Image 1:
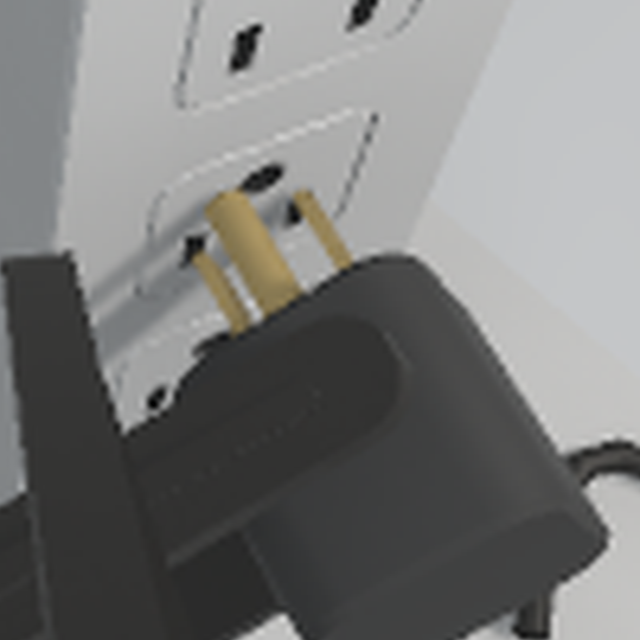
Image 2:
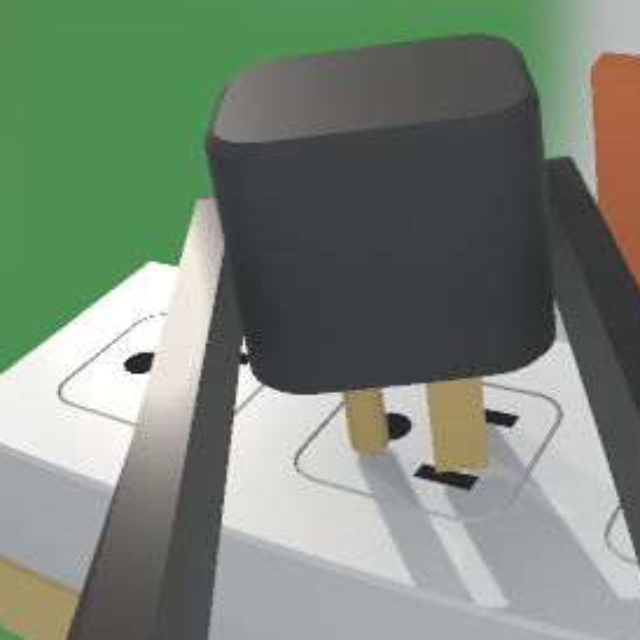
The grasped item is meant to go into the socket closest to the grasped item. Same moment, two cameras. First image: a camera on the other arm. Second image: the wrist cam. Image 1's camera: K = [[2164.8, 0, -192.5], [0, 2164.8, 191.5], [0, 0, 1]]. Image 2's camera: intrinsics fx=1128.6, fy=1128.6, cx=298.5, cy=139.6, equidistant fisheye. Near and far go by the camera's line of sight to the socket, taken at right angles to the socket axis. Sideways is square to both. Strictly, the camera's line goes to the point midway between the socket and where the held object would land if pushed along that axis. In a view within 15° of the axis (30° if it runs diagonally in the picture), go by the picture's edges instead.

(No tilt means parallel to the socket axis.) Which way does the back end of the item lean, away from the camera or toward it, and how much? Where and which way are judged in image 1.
Toward the camera, 2 degrees.

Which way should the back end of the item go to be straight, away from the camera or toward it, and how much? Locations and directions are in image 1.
Away from the camera, 2 degrees.

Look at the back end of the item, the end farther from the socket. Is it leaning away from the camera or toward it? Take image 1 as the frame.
Toward it

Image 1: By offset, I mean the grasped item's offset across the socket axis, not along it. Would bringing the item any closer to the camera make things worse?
Yes

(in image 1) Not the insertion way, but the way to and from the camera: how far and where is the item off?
1.4 mm too close to the camera

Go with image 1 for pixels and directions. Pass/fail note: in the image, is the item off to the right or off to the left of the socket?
Off to the left

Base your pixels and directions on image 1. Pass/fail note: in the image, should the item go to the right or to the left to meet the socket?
To the right

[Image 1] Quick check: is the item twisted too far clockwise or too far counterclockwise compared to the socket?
counterclockwise

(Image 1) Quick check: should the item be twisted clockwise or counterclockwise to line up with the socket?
clockwise
